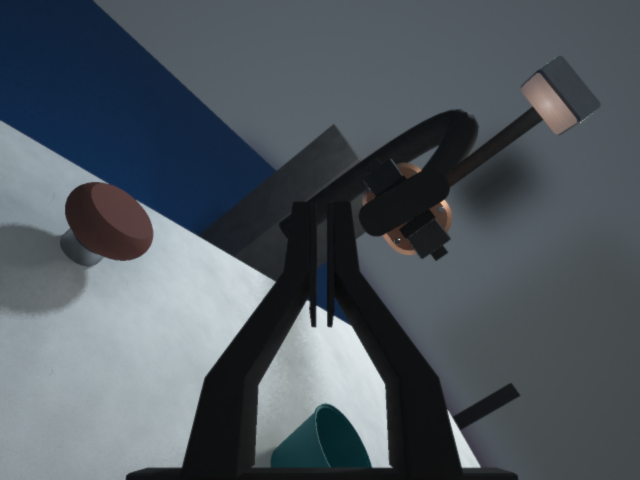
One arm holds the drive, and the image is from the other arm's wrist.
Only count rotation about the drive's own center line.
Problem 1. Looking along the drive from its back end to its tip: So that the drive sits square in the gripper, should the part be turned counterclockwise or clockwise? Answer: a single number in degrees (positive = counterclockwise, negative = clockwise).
-6

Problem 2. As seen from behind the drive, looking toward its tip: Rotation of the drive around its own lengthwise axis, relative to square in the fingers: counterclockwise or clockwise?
Counterclockwise

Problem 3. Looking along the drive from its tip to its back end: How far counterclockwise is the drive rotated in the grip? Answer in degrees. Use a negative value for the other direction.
-6
